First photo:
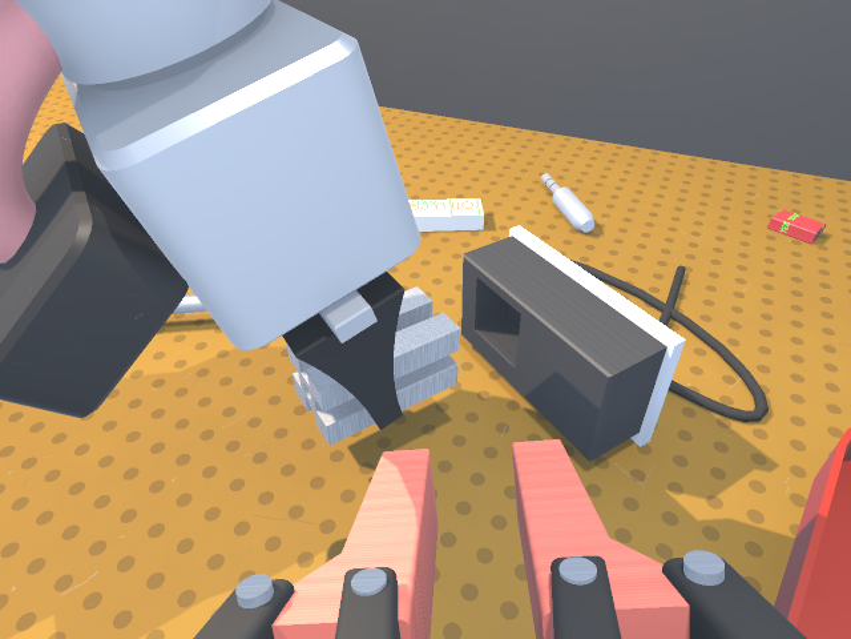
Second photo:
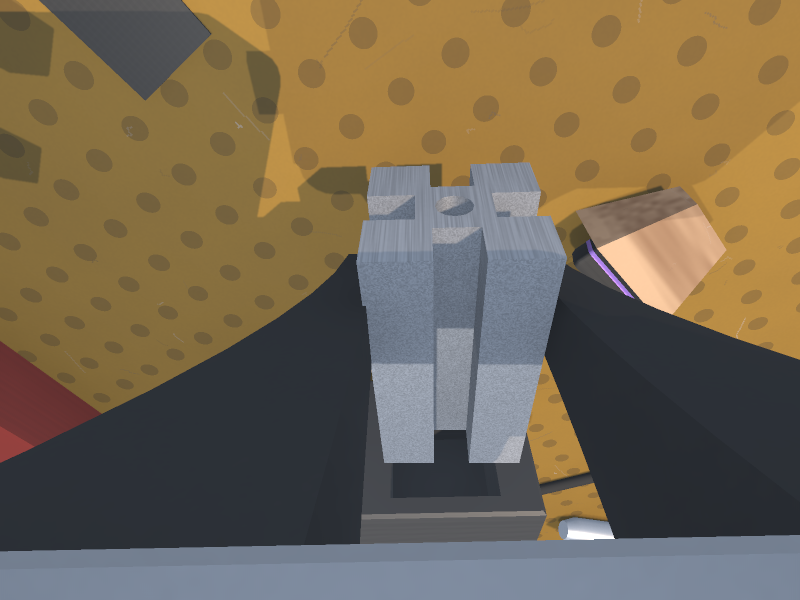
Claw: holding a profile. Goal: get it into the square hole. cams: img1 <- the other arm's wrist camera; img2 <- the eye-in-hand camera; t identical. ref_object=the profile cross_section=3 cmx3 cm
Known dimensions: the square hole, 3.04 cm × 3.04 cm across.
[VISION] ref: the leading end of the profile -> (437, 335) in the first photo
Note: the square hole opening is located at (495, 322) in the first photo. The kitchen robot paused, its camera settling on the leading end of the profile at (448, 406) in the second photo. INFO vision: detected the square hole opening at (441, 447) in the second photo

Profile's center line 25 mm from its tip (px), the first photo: (383, 358)
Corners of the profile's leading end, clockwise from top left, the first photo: (417, 286), (460, 328), (457, 384), (417, 340)
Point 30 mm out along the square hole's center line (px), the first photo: (436, 348)
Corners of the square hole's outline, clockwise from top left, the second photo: (391, 406), (485, 404), (500, 495), (390, 498)
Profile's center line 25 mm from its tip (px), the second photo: (450, 336)
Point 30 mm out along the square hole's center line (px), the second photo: (445, 383)
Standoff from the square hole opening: 30 mm
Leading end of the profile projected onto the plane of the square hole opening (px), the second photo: (443, 468)
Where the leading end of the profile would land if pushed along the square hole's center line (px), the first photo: (496, 310)

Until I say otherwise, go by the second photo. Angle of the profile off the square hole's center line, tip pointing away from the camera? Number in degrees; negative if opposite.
1

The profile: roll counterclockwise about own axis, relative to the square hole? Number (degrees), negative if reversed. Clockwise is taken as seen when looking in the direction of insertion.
-2

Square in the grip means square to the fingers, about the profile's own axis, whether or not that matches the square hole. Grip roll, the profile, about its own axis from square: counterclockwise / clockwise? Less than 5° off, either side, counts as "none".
none

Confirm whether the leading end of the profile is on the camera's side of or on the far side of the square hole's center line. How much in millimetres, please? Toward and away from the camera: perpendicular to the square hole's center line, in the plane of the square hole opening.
7 mm to the camera's side

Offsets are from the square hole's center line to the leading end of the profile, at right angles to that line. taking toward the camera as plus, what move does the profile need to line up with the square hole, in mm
-7 mm

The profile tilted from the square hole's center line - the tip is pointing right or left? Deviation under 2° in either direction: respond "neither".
neither
